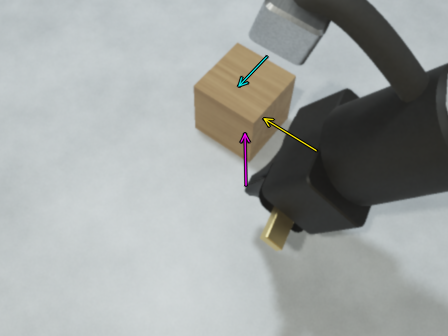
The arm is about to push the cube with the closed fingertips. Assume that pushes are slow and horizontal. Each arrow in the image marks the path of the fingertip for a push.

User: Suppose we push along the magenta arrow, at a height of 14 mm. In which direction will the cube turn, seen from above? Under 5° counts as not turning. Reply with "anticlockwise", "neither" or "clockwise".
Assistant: anticlockwise
